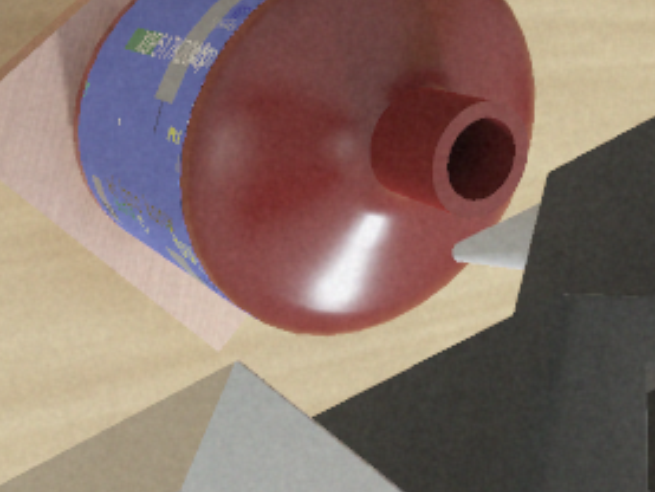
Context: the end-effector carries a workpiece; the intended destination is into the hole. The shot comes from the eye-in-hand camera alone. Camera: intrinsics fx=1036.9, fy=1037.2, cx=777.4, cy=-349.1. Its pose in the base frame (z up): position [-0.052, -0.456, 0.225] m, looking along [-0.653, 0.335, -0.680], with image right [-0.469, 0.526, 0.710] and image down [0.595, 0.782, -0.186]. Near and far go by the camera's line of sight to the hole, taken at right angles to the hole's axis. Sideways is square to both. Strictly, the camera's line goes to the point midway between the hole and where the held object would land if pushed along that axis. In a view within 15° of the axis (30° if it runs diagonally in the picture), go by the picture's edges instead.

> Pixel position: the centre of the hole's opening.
(482, 158)
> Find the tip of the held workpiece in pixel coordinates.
(458, 251)
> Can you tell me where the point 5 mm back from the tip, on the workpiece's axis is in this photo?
(495, 245)
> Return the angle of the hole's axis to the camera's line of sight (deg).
32 deg
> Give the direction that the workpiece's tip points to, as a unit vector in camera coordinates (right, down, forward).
[-0.91, 0.31, 0.28]
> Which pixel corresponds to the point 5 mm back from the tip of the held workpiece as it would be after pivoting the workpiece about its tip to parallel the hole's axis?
(480, 261)
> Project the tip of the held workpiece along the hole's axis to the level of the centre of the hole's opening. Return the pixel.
(410, 232)
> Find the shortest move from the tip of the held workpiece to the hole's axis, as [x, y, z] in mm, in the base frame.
[-11.1, 2.1, 0.0]
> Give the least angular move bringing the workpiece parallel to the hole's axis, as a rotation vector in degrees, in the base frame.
[9, 25, 0]
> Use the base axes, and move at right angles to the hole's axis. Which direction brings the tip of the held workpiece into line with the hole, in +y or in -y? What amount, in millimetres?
+y, 2.1 mm
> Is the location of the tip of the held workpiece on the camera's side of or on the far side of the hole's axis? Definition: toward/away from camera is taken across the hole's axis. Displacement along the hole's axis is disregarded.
Camera's side
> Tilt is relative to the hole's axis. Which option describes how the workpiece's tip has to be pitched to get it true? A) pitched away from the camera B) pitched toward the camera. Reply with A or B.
A
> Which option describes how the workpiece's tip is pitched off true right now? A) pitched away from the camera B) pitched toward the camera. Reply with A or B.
B
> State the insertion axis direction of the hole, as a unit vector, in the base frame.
[0.00, 0.00, -1.00]
